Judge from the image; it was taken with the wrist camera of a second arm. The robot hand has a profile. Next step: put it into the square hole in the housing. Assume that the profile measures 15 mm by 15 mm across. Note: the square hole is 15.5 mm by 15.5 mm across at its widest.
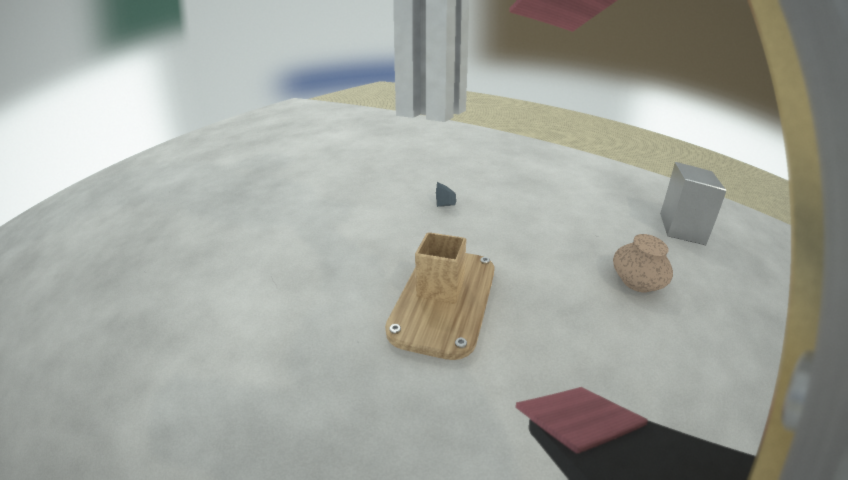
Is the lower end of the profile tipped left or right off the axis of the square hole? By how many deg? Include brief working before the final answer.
Lower end at (431, 112)
30 mm back along its center line: (432, 8)
If it were straight, that would be at (430, 8)
The difference has a component of 1.7 px right
At about 3.76 px/mm, that's 1.7 / 3.76 = 0.5 mm
Its back end leans asin(0.5 / 30) = 1° that way, so its lower end points left
=> Left, 1 deg

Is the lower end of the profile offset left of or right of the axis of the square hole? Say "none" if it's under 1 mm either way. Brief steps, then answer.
Lower end at (431, 112), square hole at (441, 245)
Gap along the axis ≈ 60.7 mm
Pushed straight in, it lands at (432, 278)
Its miss has a component of 8.5 px left
Scale that way ≈ 2.56 px/mm
Offset = 8.5 / 2.56 = 3.3 mm
=> Left

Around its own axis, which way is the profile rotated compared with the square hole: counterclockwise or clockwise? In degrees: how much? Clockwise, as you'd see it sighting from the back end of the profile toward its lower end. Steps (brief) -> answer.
Across its lower end, its midline runs from (409, 110) to (456, 116)
Matched to the square hole, that would run from (407, 111) to (457, 114)
So it's rolled about 10° clockwise
=> Clockwise, 10 deg

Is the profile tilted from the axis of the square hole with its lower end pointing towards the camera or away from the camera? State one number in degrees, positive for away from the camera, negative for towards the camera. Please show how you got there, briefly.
If it were straight, the profile would be seen about 76° from end-on
It's seen about 76° from end-on
Its back end leans 76 - 76 = 0°
=> 0

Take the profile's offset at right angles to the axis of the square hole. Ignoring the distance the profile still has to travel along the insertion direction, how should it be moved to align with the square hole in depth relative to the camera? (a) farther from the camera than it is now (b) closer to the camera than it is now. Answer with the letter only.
a

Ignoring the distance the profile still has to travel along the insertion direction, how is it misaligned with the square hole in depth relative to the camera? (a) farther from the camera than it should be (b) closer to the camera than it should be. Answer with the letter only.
b

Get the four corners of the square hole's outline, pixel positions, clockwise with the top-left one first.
(428, 233), (463, 238), (455, 259), (417, 253)

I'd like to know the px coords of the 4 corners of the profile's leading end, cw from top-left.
(395, 115), (421, 105), (465, 110), (444, 122)

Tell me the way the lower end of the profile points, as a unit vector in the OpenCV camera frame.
[0.00, 0.83, 0.56]

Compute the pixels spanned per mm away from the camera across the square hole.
1.4
